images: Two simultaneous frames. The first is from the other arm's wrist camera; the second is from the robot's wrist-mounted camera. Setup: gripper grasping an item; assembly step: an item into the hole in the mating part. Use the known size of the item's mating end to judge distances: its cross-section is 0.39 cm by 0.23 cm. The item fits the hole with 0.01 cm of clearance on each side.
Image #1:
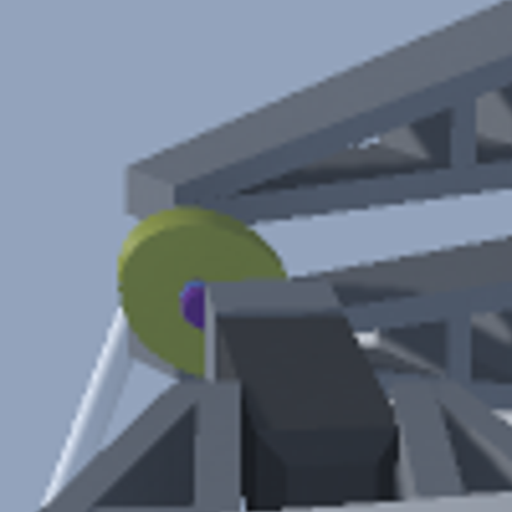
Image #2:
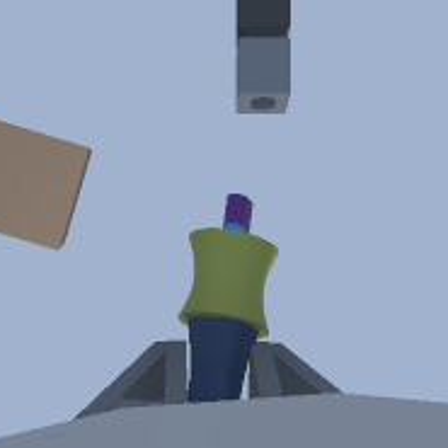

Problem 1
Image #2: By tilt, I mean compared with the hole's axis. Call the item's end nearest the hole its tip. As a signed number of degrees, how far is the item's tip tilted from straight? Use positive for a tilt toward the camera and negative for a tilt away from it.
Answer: -3°

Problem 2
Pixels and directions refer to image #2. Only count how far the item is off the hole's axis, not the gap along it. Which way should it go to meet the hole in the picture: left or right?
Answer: Right

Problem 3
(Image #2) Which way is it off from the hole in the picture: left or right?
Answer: Left

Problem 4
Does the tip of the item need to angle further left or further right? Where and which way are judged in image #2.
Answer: Further left

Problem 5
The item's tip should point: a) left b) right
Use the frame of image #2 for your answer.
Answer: a

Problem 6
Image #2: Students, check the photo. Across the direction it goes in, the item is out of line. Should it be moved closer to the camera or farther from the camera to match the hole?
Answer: Closer

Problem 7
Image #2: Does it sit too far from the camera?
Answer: Yes.
